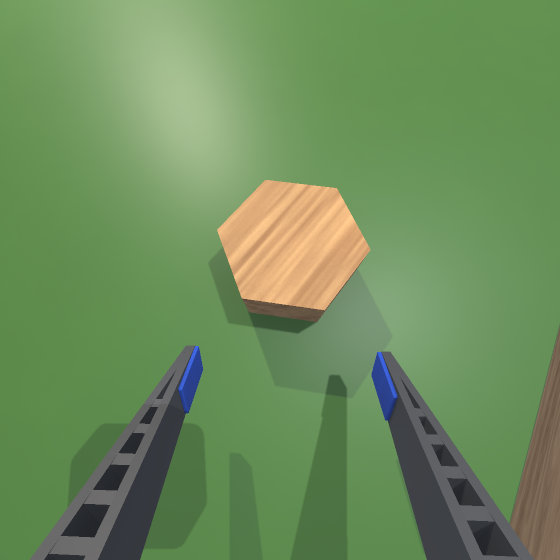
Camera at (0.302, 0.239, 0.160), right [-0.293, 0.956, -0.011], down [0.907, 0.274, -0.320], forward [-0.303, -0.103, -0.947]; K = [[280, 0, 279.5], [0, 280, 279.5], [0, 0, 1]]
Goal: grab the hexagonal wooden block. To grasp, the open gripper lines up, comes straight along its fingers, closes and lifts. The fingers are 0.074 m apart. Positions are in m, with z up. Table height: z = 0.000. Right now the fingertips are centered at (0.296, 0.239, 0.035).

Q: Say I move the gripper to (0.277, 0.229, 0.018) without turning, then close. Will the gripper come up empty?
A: Yes.
